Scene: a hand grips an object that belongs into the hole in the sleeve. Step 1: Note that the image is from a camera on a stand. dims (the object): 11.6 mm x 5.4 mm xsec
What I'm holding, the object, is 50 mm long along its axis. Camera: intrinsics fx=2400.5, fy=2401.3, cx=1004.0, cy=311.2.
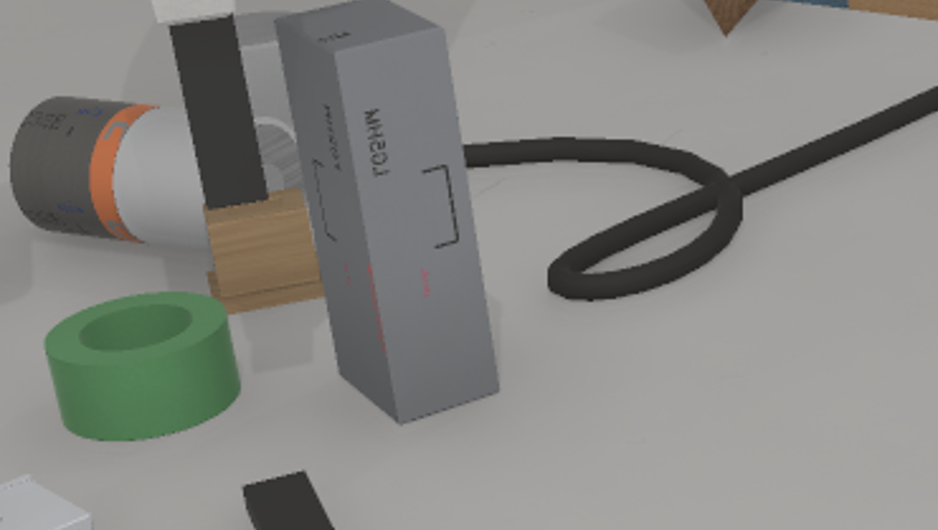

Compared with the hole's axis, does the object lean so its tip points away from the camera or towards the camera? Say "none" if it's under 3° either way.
none
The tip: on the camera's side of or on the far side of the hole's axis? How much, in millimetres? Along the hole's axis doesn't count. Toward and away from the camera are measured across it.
Camera's side, 69.7 mm
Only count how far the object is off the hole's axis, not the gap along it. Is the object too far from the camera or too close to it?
Too close to the camera, by 69.7 mm.
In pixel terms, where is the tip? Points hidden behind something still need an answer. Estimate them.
(237, 201)
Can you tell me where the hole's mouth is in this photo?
(254, 205)
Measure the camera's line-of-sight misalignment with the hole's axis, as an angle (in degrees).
70°
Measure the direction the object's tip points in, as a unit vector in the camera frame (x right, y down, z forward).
[0.06, 0.91, 0.41]
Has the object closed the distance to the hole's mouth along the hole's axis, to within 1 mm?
No
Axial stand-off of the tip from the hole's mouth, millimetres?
26.6 mm
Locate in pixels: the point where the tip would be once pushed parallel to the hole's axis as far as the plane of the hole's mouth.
(262, 326)
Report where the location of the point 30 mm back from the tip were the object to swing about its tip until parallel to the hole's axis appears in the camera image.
(208, 53)
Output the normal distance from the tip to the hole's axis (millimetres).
69.8 mm
